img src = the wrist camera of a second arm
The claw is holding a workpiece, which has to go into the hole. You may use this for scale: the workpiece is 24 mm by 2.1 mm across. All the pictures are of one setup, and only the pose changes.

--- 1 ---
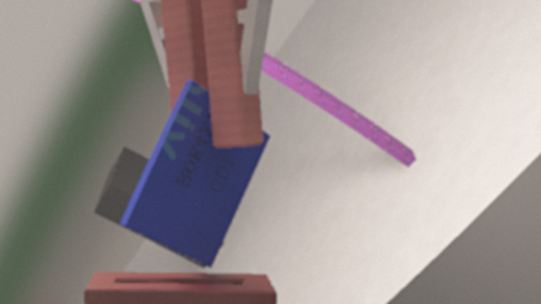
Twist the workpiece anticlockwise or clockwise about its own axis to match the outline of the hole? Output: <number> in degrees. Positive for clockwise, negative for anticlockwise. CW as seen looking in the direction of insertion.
36

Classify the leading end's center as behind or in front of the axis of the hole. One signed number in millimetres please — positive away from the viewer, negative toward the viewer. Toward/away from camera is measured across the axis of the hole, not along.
3.2

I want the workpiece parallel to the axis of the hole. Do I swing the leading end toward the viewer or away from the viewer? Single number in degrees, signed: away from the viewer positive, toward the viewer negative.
14

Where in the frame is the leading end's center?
[167, 247]

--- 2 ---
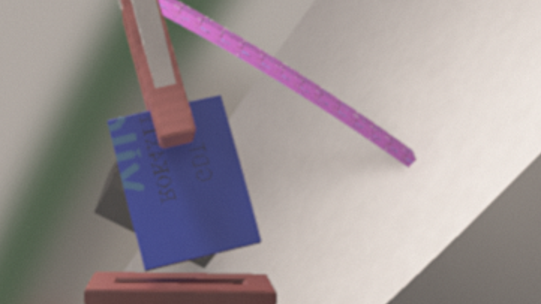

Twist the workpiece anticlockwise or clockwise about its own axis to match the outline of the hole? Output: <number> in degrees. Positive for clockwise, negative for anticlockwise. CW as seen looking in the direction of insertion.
4

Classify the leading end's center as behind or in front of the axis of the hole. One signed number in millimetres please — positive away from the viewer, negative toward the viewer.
0.2

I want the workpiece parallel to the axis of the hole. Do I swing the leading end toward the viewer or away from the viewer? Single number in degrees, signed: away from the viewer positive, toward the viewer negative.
17

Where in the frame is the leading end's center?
[203, 256]

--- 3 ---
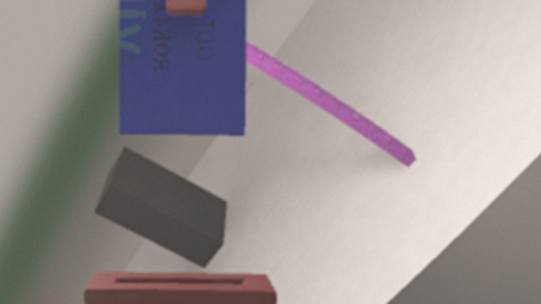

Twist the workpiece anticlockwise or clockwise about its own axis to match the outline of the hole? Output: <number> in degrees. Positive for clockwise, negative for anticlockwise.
0

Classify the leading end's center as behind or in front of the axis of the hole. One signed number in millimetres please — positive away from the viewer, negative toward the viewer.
0.0

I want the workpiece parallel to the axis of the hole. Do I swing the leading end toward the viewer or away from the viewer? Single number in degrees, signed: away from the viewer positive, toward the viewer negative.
0

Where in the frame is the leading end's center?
[182, 135]
